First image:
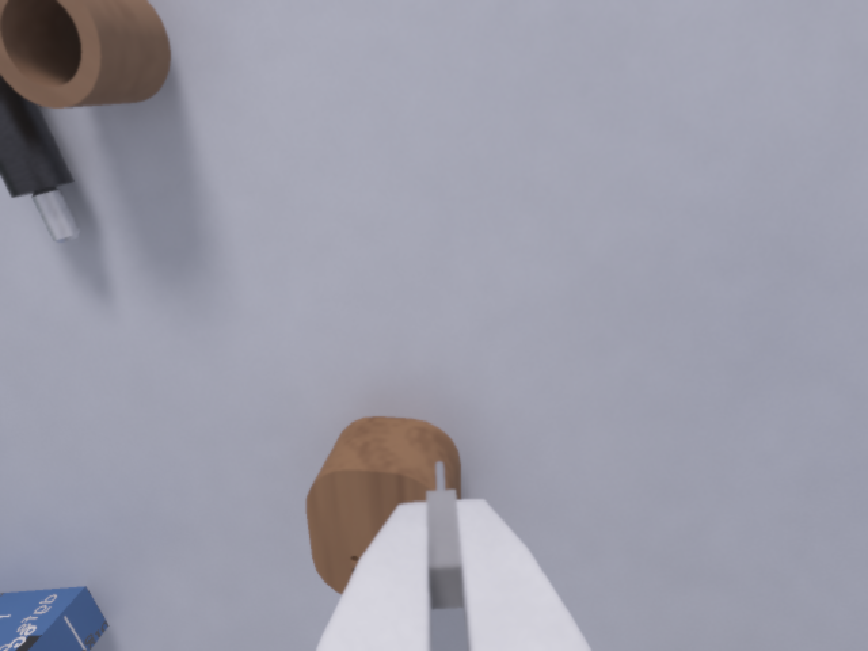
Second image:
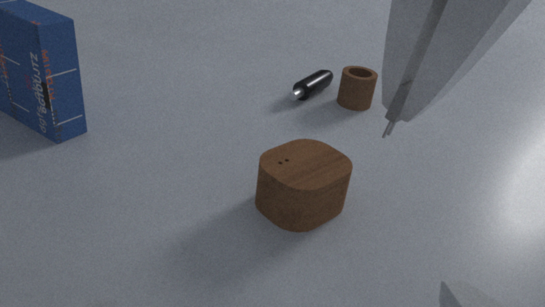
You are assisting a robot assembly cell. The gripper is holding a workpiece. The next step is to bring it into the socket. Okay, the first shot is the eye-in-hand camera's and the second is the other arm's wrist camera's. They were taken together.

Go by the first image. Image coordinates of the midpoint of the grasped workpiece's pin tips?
(440, 473)

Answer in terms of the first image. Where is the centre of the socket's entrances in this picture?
(355, 565)

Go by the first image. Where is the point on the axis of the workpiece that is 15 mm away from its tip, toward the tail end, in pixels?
(443, 536)

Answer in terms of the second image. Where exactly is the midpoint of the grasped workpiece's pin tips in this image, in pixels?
(385, 136)

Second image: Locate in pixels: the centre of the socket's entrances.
(283, 161)

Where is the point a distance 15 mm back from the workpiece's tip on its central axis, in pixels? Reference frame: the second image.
(400, 105)

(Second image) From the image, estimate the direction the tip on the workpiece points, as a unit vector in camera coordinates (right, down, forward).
[-0.22, 0.73, 0.64]

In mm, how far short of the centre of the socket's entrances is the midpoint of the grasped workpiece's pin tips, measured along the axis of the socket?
11.4 mm

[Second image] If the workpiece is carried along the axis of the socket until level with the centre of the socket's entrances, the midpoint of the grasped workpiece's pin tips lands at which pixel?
(379, 159)

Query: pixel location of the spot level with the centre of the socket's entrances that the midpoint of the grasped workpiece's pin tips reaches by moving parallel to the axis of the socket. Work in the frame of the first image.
(449, 436)

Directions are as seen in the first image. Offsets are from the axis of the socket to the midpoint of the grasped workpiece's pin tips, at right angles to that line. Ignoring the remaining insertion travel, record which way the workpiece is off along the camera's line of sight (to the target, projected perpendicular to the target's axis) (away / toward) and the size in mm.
Toward, 39.4 mm

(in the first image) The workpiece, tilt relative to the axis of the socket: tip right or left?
Left

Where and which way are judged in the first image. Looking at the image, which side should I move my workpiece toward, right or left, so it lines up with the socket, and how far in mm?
Left, 9.9 mm

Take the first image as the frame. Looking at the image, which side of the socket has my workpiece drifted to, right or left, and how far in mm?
Right, 9.9 mm

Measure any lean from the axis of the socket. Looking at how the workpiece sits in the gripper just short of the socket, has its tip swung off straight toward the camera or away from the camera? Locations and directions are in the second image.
Its tip has swung 7° away from the camera.

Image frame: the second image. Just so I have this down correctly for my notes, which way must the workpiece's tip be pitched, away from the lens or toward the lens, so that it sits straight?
Toward
